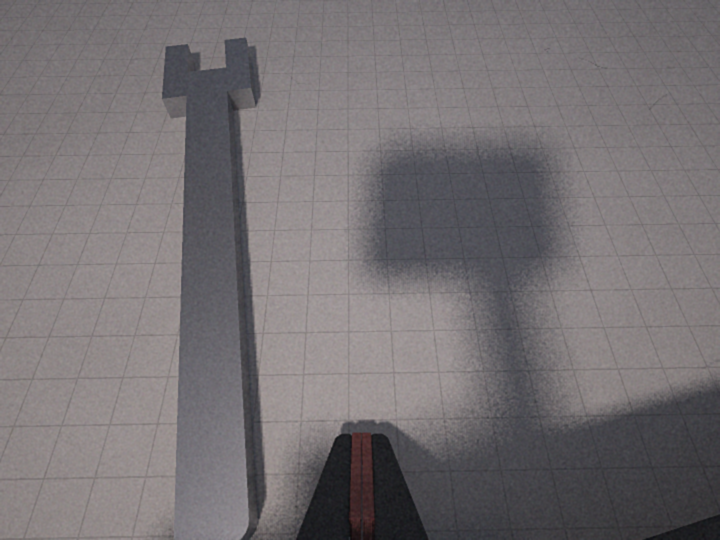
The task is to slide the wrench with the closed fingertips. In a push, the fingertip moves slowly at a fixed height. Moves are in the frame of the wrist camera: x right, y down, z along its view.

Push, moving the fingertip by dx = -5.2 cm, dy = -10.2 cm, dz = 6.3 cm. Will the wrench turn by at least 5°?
No.
